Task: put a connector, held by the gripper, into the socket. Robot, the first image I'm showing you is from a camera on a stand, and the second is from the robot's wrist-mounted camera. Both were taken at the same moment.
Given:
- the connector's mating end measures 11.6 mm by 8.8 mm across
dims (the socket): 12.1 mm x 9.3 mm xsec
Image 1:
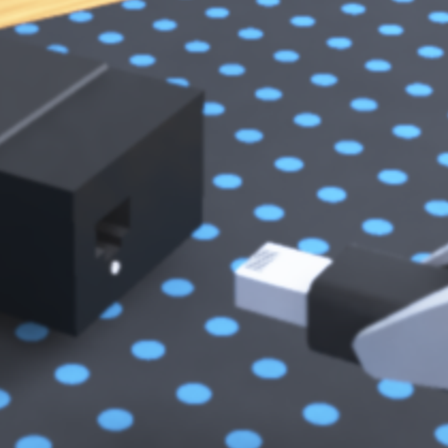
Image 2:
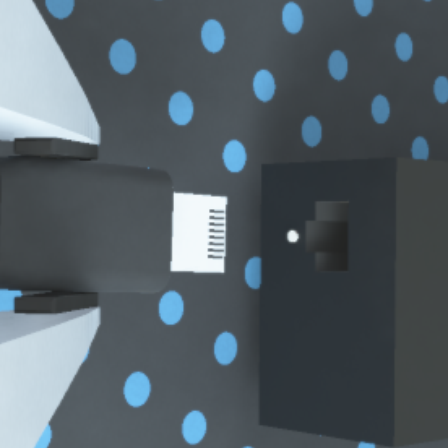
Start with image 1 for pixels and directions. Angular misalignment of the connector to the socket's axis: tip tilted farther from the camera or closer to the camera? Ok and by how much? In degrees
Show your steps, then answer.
Tip at (250, 274)
20 mm back along its center line: (356, 303)
If it were straight, that would be at (357, 306)
The difference has a component of 1.9 px closer to the camera
At about 2.01 px/mm, that's 1.9 / 2.01 = 0.9 mm
Its rear end leans asin(0.9 / 20) = 3° that way, so its tip points farther from the camera
Answer: 3° farther
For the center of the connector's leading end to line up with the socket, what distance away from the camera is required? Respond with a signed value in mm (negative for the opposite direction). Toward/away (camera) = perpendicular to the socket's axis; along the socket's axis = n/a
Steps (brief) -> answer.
Image 1: tip at (250, 274), socket at (113, 226)
Image 2: tip at (210, 234), socket at (331, 236)
Let g be the gap along the axis, d the offset away from image 1's camera, and s the offset downward in image 1
s ≈ 1.1 mm
In image 1 it looks 25.1 mm out along the axis: 0.89 g + 0.45 d = 25.1
In image 2 it looks 0.0 mm across the axis (down is positive): 0.83 d - 0.55 s = 0.0
Solving: g = 27.8 mm, d = 0.7 mm
Answer: -0.7
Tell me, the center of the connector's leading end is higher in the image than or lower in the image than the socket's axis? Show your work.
Tip at (250, 274), socket at (113, 226)
Gap along the axis ≈ 27.8 mm
Pushed straight in, it lands at (113, 233)
Its miss has a component of 6.2 px down in the image
Scale that way ≈ 5.56 px/mm
Offset = 6.2 / 5.56 = 1.1 mm
Answer: lower
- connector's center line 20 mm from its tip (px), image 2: (116, 229)
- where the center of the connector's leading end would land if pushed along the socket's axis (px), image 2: (325, 236)
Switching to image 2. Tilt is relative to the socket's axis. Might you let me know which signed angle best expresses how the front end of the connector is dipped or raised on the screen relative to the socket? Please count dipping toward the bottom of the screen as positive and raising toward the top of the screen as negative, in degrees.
+2°
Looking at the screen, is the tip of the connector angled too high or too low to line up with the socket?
Too low
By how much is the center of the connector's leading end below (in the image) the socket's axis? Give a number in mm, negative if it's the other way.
0.0
